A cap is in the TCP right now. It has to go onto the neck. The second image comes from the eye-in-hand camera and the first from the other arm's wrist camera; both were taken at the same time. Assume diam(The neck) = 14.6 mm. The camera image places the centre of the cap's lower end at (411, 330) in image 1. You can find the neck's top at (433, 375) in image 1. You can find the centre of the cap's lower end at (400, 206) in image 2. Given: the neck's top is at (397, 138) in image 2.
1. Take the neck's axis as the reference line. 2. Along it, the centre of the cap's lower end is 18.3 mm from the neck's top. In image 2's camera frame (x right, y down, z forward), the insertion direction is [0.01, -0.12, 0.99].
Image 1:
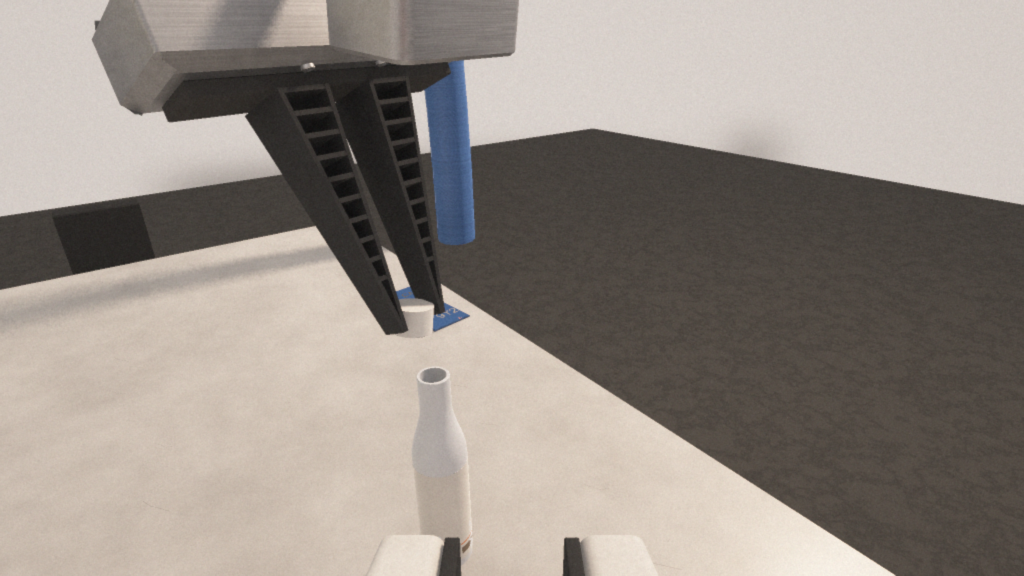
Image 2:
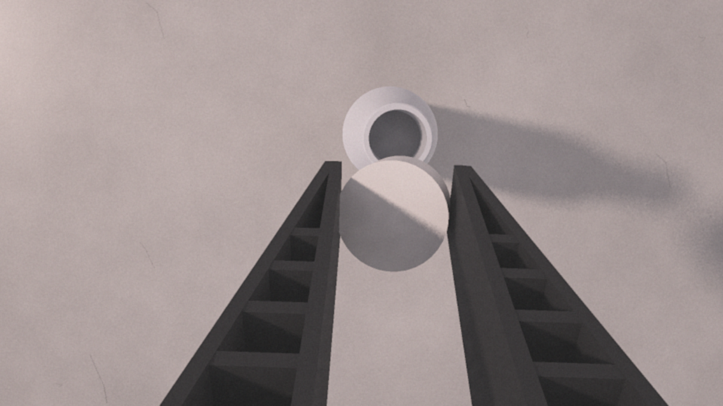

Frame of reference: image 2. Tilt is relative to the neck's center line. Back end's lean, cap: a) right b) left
b
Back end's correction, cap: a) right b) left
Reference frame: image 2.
a
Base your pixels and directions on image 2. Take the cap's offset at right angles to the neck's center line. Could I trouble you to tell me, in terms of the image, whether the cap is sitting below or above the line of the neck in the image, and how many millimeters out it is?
Below, 11.5 mm
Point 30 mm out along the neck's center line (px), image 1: (428, 314)
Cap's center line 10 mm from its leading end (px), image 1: (412, 309)
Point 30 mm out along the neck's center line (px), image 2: (407, 143)
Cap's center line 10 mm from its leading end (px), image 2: (392, 214)
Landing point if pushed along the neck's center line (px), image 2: (395, 194)
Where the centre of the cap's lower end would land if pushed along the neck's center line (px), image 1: (415, 366)
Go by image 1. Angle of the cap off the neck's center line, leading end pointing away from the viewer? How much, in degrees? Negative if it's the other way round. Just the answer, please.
-7
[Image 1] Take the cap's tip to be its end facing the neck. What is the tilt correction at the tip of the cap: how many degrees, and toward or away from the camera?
7° away from the camera
